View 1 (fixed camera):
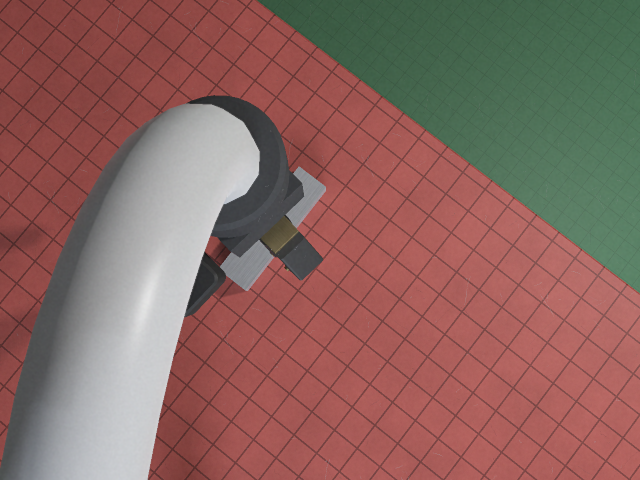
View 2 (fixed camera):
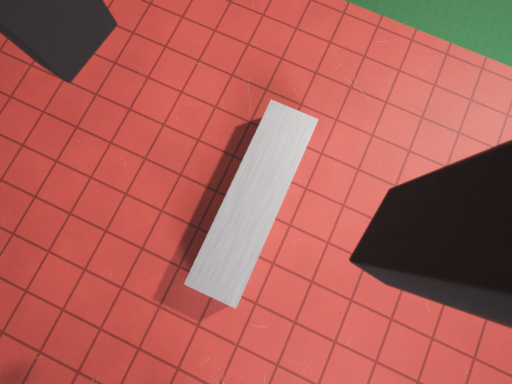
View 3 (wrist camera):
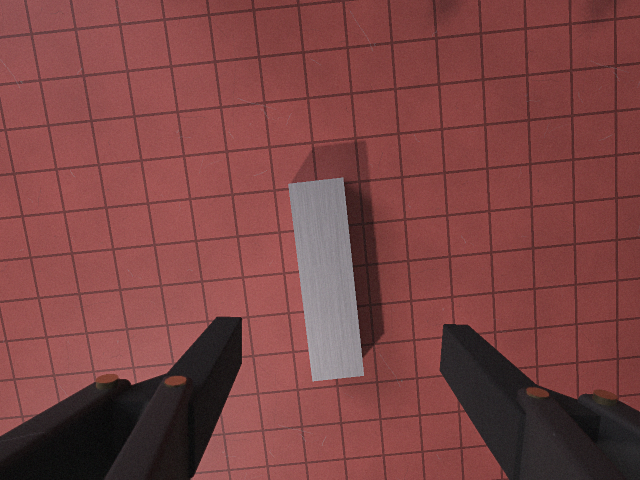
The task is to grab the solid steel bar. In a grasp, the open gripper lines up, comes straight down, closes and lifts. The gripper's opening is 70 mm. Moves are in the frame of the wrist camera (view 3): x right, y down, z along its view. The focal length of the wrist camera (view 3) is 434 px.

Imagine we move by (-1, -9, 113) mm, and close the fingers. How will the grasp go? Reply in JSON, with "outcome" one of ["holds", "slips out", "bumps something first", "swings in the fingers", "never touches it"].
{"outcome": "never touches it"}

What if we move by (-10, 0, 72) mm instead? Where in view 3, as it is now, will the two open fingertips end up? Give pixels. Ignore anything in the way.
(248, 308) and (383, 313)
